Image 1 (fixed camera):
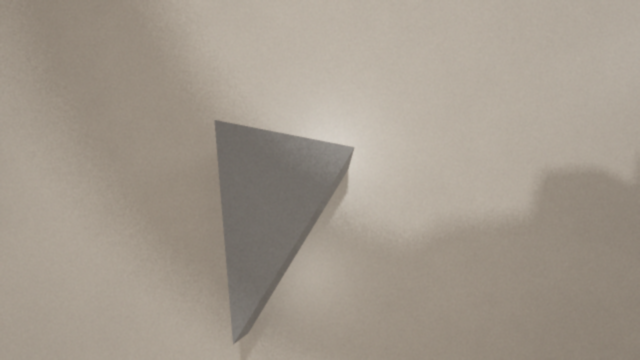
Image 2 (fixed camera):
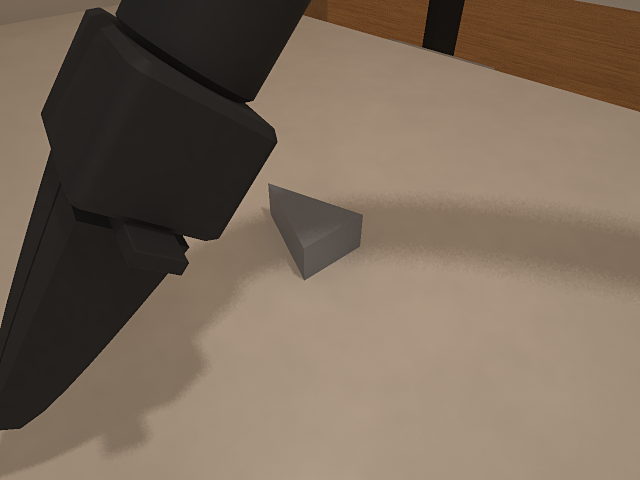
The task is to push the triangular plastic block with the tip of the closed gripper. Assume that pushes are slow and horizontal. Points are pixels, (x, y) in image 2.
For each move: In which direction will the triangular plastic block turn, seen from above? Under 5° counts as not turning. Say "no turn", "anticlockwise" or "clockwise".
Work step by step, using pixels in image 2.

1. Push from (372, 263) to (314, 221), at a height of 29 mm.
Center of mass: (310, 229)
The line of the push goes through the center of mass.
That leaves almost no lever to turn it.
Answer: no turn
